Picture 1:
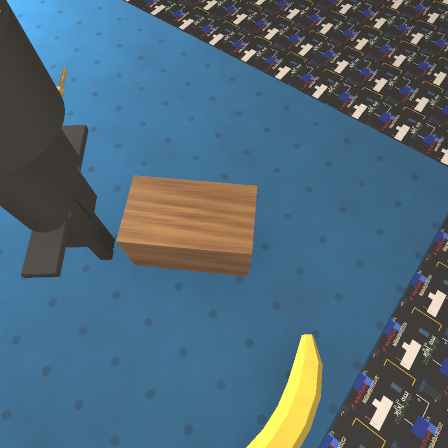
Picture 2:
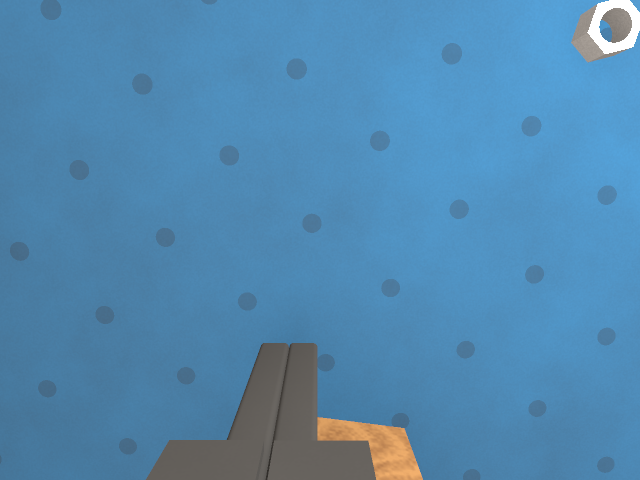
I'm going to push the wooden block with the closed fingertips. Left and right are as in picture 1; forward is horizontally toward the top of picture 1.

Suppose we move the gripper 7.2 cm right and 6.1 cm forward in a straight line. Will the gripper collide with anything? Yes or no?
Yes
